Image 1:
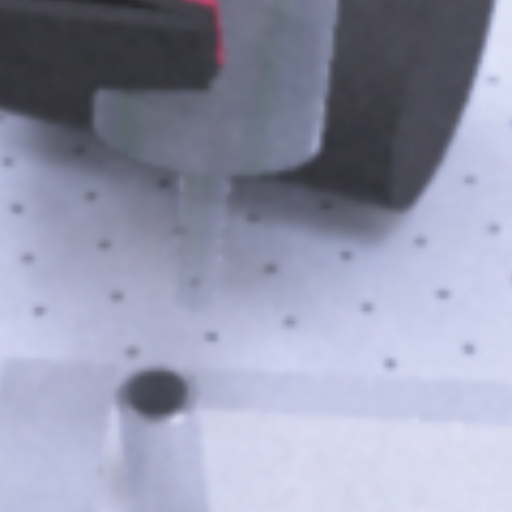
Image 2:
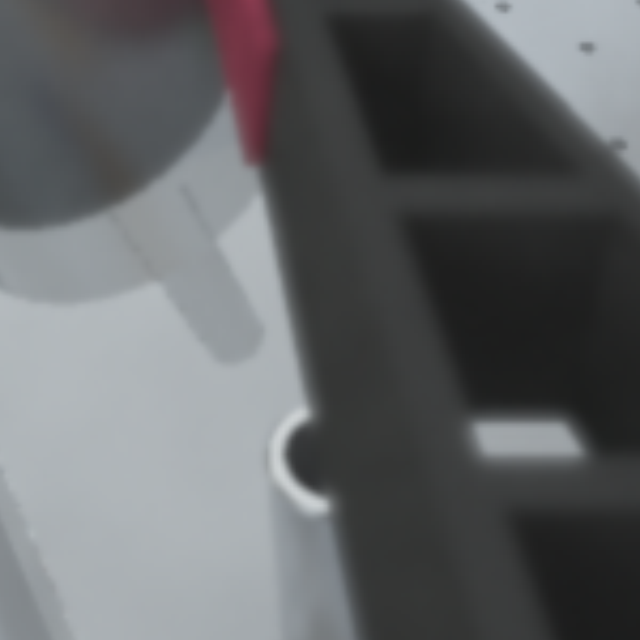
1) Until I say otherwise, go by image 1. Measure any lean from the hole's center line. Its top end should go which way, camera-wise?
Toward the camera.

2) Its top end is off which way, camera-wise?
Away from the camera.

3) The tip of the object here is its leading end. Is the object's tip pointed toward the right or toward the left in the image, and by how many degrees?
Toward the left, 8°

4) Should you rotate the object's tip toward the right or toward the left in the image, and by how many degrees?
Toward the right, 8°

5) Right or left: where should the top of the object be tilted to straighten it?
left

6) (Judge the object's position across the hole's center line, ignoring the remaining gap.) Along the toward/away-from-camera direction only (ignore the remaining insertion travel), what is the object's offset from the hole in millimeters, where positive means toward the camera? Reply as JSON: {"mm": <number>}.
{"mm": -4.0}

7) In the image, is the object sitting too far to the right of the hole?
Yes

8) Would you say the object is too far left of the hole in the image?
No
